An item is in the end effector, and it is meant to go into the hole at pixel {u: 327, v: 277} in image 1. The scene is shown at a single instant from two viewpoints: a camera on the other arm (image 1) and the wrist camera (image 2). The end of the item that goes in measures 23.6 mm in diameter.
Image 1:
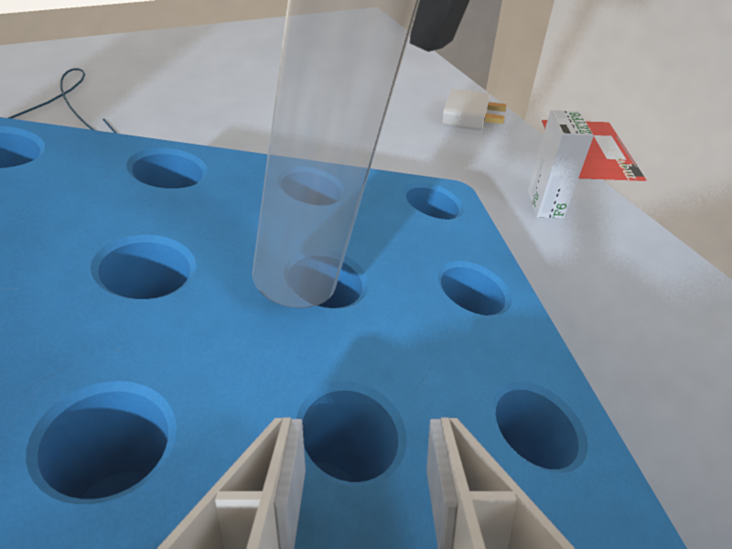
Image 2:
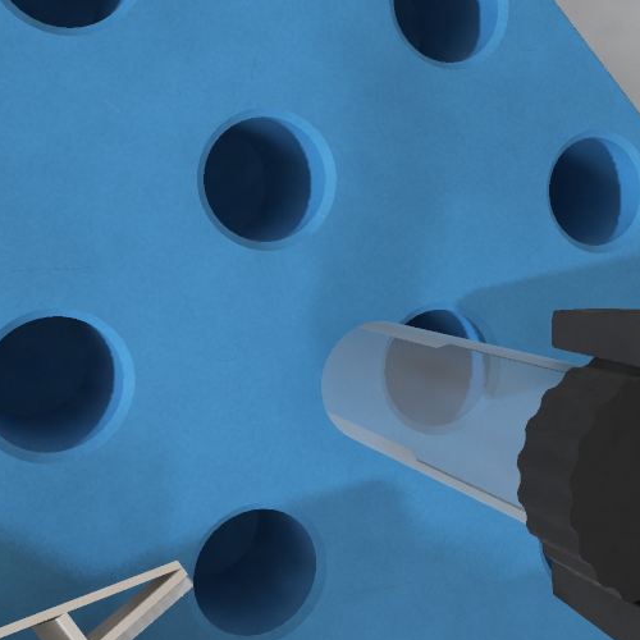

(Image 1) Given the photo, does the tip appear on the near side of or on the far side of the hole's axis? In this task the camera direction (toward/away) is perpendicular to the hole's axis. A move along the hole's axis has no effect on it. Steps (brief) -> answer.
Image 1: tip at (294,279), hole at (327,277)
Image 2: tip at (377,381), hole at (442,368)
Let g be the gap along the axis, d the offset away from image 1's camera, and s the offset to the right in image 1
s ≈ -9.4 mm
In image 1 it looks -3.2 mm out along the axis: 0.75 g + 0.66 d + 0.03 s = -3.2
In image 2 it looks 5.8 mm across the axis (down is positive): -0.73 d + 0.68 s = 5.8
Solving: g = 10.8 mm, d = -16.7 mm
So: near side
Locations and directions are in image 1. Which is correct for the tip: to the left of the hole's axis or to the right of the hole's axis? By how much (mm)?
left, 9.4 mm
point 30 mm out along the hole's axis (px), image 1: (347,201)
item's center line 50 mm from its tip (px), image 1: (329,113)
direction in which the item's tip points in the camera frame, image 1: [-0.25, 0.73, 0.64]
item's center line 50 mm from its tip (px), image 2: (498,424)
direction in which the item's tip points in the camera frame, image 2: [-0.46, 0.00, 0.89]
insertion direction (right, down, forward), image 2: [-0.46, 0.00, 0.89]
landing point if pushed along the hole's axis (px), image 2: (356,374)
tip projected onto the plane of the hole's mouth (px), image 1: (288,305)
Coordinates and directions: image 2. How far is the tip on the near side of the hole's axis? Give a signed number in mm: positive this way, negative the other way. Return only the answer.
+18.1
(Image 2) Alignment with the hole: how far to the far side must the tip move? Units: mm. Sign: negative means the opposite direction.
+18.1
